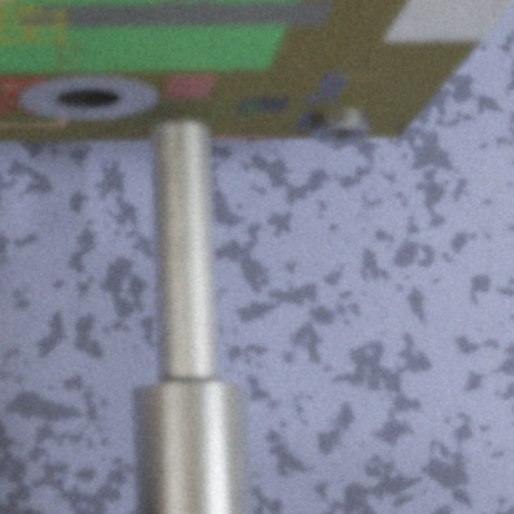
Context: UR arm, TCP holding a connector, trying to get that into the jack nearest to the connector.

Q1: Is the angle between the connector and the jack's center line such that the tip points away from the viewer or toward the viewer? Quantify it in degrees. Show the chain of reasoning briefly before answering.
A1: Tip at (179, 122)
20 mm back along its center line: (190, 420)
If it were straight, that would be at (190, 420)
The difference has a component of 0.0 px toward the viewer
At about 1.4 px/mm, that's 0.0 / 1.4 = 0.0 mm
Its rear end leans asin(0.0 / 20) = 0° that way
Answer: 0 degrees
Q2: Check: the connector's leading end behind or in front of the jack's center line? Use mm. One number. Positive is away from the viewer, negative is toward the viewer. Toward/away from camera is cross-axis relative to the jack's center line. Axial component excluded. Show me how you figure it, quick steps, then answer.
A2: Tip at (179, 122), jack at (88, 98)
Gap along the axis ≈ 1.6 mm
Pushed straight in, it lands at (179, 101)
Its miss has a component of 5.7 px away from the viewer
Scale that way ≈ 4.49 px/mm
Offset = 5.7 / 4.49 = 1.3 mm
Answer: 1.3
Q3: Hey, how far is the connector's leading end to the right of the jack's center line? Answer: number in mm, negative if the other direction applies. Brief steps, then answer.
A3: Tip at (179, 122), jack at (88, 98)
Gap along the axis ≈ 1.6 mm
Pushed straight in, it lands at (179, 101)
Its miss has a component of 90.7 px to the right
Scale that way ≈ 14.73 px/mm
Offset = 90.7 / 14.73 = 6.2 mm
Answer: 6.2
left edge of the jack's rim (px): (55, 99)
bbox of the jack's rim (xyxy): [55, 87, 121, 108]
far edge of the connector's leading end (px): (179, 128)
